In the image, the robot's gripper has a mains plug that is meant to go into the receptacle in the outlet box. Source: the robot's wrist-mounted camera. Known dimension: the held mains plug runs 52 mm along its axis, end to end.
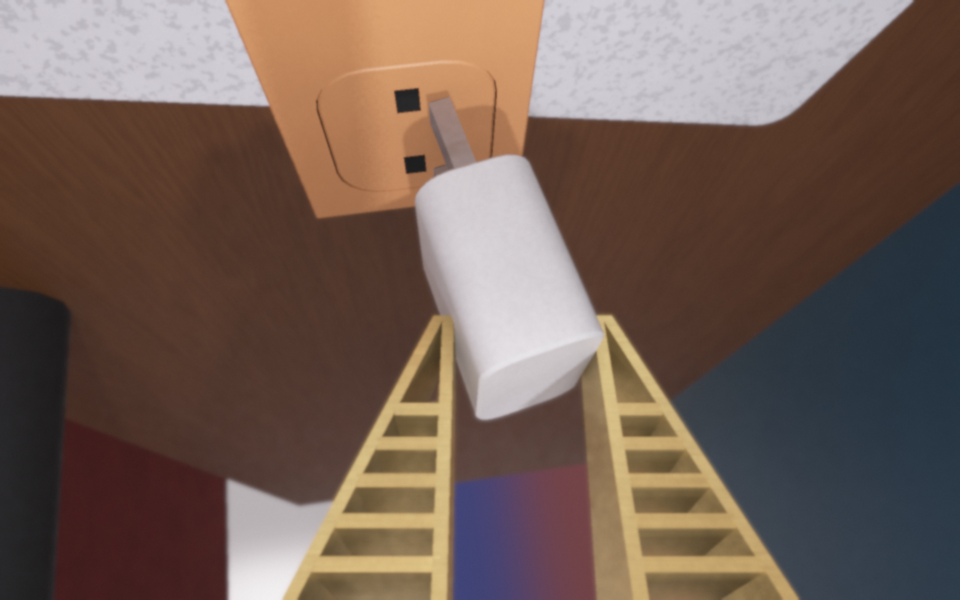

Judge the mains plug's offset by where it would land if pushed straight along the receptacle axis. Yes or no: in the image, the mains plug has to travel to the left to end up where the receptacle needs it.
Yes

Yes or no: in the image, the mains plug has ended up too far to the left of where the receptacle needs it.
No

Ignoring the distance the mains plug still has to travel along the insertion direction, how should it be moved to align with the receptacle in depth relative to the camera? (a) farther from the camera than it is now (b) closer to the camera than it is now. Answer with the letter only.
a

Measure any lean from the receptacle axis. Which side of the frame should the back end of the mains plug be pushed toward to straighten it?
Left

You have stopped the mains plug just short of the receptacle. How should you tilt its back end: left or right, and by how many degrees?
Left, 11°
